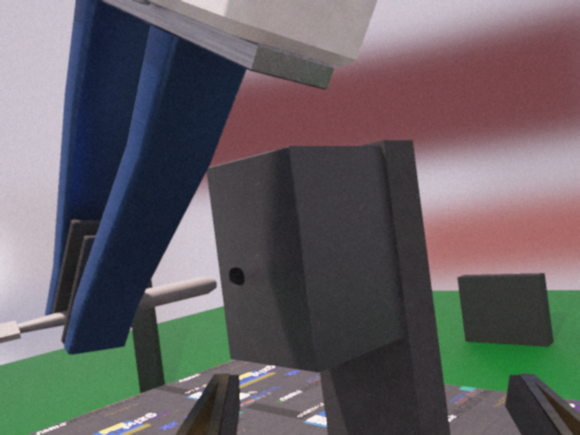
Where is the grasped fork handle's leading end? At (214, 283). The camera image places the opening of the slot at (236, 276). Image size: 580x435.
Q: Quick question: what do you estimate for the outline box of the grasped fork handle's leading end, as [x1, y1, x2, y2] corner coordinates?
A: [211, 278, 217, 288]
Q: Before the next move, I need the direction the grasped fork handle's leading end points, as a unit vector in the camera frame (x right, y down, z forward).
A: [0.86, -0.16, 0.49]
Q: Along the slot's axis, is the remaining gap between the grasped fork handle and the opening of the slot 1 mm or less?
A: No
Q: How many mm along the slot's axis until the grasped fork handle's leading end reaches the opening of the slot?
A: 8.7 mm
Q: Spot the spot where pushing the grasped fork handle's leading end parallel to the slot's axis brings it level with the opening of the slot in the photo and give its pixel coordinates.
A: (231, 279)
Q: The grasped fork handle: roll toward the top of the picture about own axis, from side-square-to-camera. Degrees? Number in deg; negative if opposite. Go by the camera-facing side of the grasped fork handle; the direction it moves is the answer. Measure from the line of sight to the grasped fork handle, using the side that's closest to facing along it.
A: -14
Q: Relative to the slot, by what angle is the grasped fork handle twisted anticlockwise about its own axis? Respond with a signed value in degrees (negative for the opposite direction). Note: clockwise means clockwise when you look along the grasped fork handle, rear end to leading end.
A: -7
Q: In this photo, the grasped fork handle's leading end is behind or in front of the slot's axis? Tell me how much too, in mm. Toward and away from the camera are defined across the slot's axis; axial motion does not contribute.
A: 4.0 mm behind
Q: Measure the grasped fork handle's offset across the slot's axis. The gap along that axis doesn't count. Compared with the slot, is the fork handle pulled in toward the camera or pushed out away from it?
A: Pushed out
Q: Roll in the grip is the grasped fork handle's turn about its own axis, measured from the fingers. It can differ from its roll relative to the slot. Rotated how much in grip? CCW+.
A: +25°
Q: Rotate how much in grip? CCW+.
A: -25°
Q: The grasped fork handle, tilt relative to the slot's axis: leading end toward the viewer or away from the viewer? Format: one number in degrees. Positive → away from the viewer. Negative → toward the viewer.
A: -15
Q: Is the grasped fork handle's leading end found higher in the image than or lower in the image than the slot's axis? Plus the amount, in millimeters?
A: 0.6 mm lower
